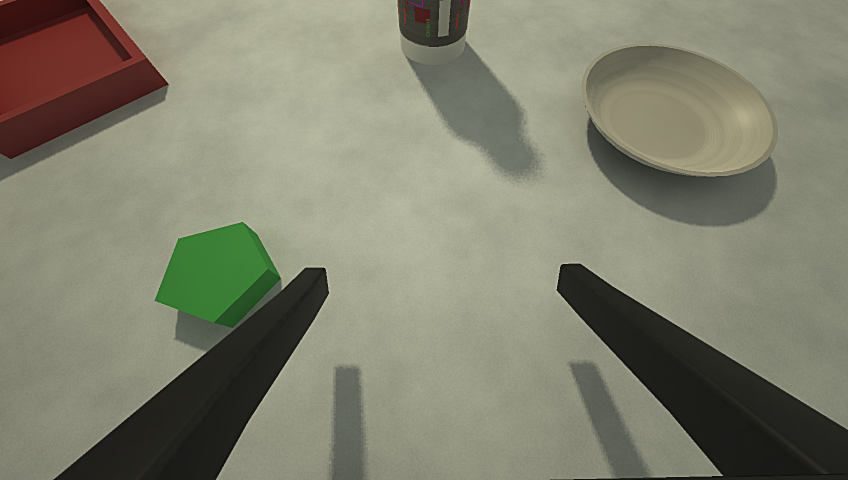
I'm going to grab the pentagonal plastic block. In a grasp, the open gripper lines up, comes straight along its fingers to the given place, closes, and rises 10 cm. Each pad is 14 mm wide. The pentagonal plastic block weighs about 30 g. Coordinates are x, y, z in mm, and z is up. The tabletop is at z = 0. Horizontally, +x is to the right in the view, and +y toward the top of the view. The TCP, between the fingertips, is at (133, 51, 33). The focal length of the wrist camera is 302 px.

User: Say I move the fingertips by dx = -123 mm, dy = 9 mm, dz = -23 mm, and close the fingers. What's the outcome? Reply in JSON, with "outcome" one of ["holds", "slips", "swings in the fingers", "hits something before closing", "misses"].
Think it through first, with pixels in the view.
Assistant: Open fingertips: (113, 278) and (311, 275)
Their height above the table: 11 mm
Way in: clear.
The fingers overlap it by 15 mm from their tips.
Width at the pads: 52 mm
Once gripped, the pads press on it head-on.
Weight: about 30 g
Center of mass: (221, 273)
The pads can hold that.
Answer: {"outcome": "holds"}

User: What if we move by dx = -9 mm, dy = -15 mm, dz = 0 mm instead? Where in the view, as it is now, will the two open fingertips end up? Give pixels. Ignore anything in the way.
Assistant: (303, 314) and (545, 311)

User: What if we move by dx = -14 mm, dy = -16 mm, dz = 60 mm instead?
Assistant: (195, 272) and (611, 266)

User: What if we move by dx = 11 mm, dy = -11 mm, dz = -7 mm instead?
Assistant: (353, 308) and (580, 304)

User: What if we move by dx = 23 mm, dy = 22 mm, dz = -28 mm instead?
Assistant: (386, 259) and (570, 257)

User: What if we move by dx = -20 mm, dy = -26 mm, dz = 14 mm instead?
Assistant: (256, 337) and (534, 332)

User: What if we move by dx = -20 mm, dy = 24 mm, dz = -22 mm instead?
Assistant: (309, 251) and (499, 248)
